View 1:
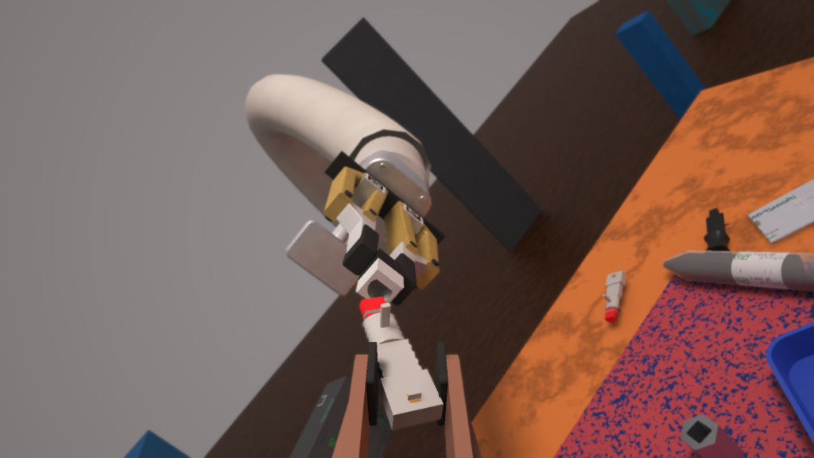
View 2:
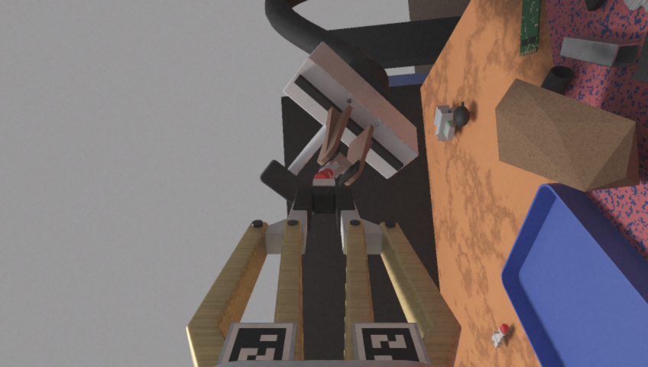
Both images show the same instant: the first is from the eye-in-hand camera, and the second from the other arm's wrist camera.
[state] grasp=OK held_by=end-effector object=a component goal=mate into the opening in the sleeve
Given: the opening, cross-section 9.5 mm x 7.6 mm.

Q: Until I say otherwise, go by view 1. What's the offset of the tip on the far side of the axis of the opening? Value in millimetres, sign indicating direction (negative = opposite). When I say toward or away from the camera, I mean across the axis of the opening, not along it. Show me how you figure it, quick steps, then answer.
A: Tip at x=371, y=303, opening at x=379, y=290
Gap along the axis ≈ 14.3 mm
Pushed straight in, it lands at x=373, y=287
Its miss has a component of 2.4 px toward the camera
Scale that way ≈ 2.4 px/mm
Offset = 2.4 / 2.4 = 1.0 mm
=> -1.0

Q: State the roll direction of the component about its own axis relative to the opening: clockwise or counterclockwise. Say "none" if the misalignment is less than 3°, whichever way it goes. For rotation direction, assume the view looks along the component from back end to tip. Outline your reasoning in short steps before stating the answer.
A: Across its tip, its midline runs from x=360, y=305 to x=383, y=301
Matched to the opening, that would run from x=362, y=298 to x=380, y=308
So it's rolled about 39° counterclockwise
=> counterclockwise

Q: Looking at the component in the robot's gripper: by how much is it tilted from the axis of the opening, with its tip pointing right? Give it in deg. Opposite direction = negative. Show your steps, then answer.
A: Tip at x=371, y=303
50 mm back along its center line: x=417, y=417
If it were straight, that would be at x=362, y=389
The difference has a component of 59.3 px right
At about 3.79 px/mm, that's 59.3 / 3.79 = 15.6 mm
Its back end leans asin(15.6 / 50) = 18° that way, so its tip points left
=> -18

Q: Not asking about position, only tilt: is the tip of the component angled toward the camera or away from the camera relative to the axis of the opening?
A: toward
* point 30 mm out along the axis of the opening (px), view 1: x=376, y=328
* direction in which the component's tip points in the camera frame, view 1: [-0.31, -0.49, 0.82]
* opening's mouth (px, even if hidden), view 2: x=324, y=188
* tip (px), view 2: x=320, y=180
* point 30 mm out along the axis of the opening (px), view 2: x=324, y=173
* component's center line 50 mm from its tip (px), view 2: x=343, y=160
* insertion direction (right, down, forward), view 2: [0.00, 0.35, -0.94]
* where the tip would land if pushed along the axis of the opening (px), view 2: x=319, y=188

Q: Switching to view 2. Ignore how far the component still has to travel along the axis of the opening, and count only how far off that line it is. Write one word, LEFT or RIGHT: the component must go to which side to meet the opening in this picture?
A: RIGHT

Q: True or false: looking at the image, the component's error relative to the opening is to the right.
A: False

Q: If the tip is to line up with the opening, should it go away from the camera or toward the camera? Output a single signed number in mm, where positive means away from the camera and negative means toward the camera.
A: 0.5
